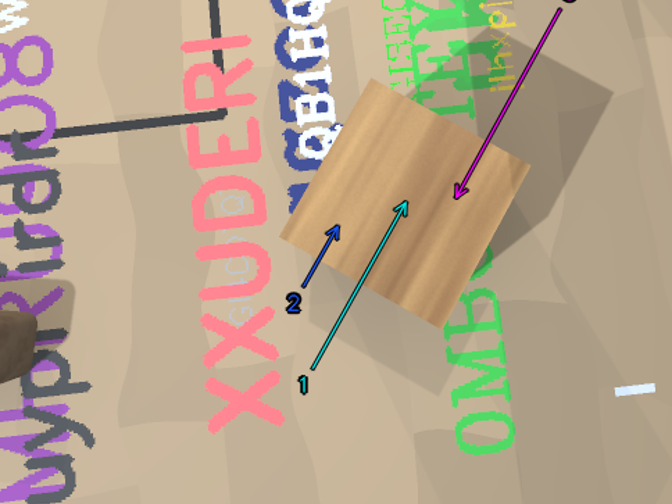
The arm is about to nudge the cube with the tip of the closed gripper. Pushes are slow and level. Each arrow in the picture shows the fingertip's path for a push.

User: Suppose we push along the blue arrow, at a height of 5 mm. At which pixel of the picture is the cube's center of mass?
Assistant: (407, 205)

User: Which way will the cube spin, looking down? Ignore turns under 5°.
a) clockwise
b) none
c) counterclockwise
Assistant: a
